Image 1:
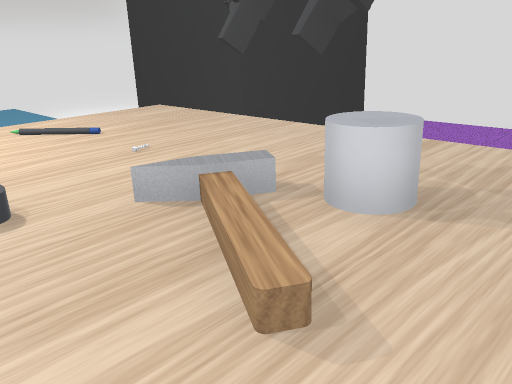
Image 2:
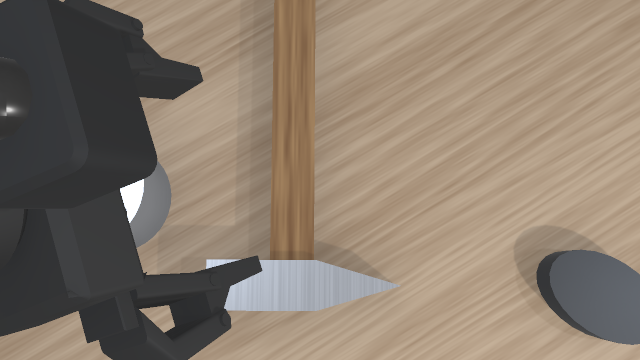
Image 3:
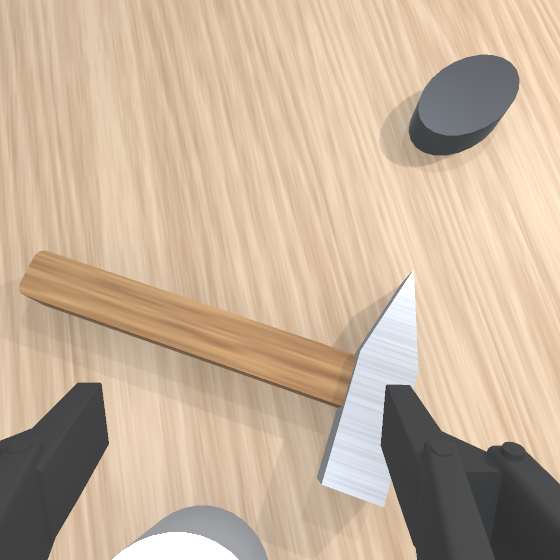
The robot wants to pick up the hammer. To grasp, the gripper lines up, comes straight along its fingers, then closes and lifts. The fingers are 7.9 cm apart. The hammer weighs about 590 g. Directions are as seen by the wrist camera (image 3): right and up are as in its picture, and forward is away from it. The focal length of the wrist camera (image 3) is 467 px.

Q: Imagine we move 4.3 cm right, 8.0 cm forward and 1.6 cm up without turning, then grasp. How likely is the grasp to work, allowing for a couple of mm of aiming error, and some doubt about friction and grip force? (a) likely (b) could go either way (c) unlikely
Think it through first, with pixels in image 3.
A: Open fingertips: (266, 328) and (439, 329)
Their height above the table: 4.1 cm
Way in: clear.
Between the pads: nothing. They close 0.8 cm short of it.
Answer: c

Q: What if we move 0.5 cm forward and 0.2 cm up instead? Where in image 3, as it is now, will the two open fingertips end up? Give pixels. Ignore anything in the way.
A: (113, 403) and (380, 405)

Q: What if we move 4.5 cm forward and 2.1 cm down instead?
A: (149, 434) and (356, 435)

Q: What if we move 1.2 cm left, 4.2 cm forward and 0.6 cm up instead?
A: (114, 366) and (325, 367)

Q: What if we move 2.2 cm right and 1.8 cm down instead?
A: (182, 477) and (459, 479)

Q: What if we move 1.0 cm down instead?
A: (105, 451) and (383, 453)

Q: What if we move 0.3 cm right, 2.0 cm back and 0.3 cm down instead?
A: (87, 448) and (414, 451)

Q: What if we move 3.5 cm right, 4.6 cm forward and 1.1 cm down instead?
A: (241, 407) and (448, 409)
